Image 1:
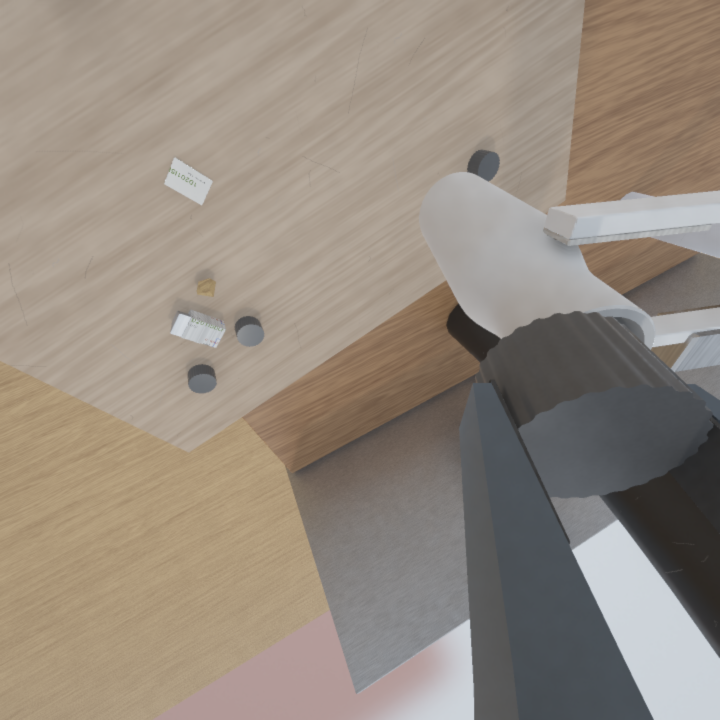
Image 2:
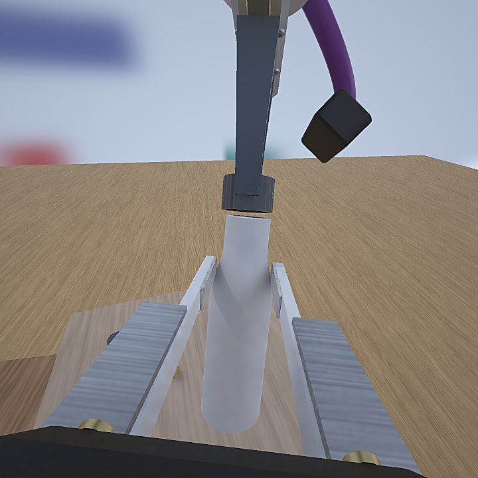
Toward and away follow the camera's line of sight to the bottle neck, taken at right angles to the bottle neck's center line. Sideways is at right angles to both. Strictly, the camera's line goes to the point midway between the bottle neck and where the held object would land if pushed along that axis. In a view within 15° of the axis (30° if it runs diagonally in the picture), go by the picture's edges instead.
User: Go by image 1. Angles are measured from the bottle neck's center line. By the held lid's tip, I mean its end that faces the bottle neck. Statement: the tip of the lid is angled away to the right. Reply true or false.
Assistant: true
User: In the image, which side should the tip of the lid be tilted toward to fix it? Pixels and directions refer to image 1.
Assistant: Left
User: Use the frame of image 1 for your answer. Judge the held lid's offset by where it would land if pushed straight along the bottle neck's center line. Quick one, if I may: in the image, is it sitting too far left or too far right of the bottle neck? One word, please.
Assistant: left
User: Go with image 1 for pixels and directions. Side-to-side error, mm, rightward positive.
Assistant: -8.1 mm
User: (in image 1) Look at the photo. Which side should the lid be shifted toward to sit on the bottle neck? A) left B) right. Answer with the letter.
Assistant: B
